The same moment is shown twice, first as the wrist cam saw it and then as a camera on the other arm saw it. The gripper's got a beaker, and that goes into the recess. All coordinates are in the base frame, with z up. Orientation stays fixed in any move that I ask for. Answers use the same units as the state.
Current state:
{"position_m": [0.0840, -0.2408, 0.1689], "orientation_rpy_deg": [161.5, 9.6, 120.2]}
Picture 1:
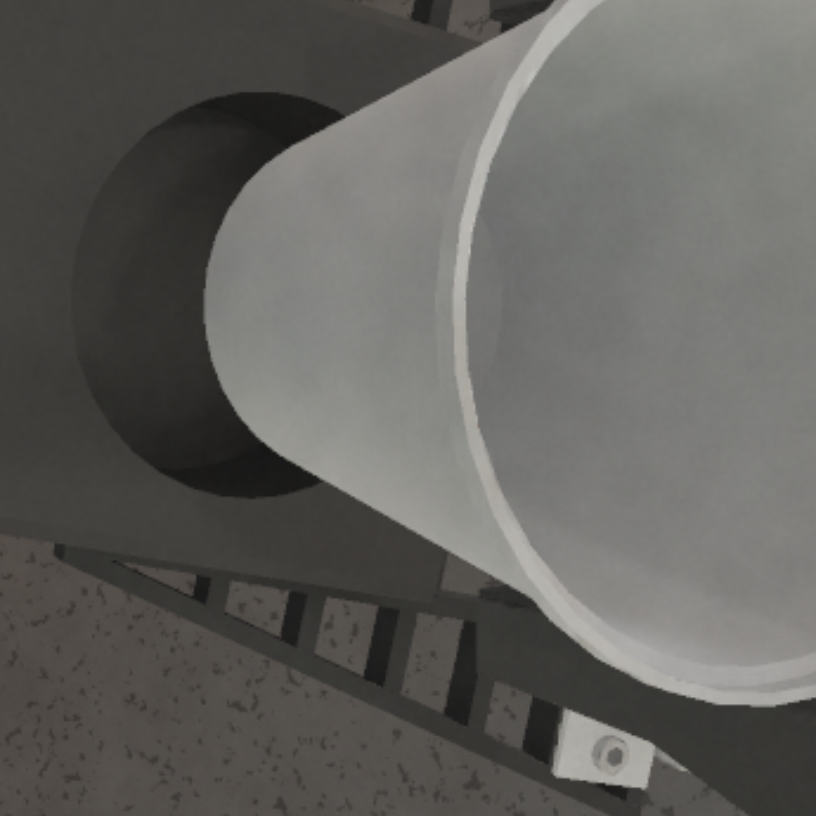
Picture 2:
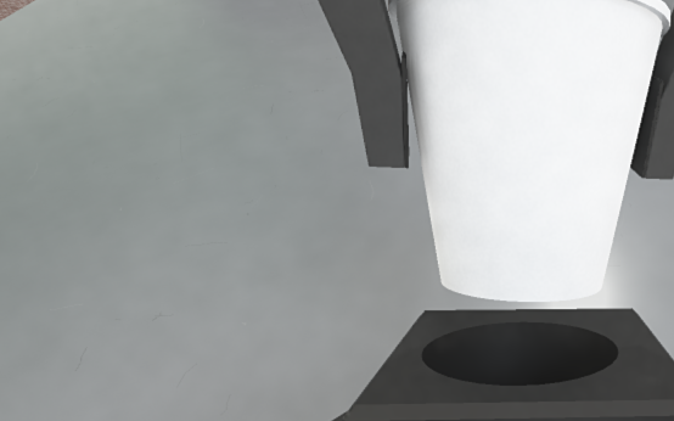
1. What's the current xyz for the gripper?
[0.0840, -0.2408, 0.1689]
